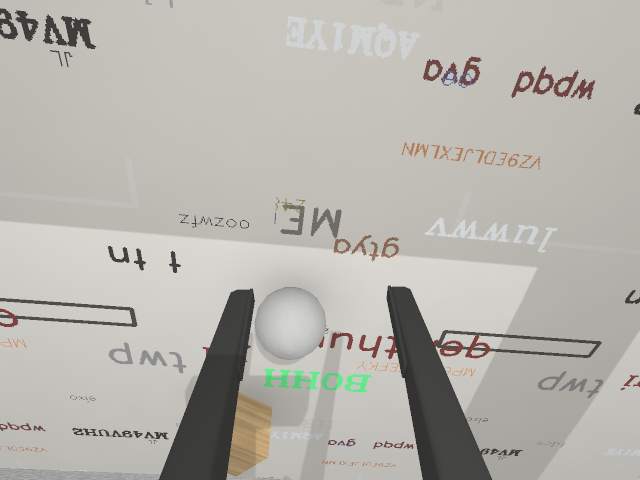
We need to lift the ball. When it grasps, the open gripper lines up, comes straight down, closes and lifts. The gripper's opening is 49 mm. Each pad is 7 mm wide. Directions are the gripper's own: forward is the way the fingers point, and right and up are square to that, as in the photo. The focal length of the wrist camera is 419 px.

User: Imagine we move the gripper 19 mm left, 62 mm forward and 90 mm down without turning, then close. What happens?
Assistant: It's held firmly, and lifts cleanly.
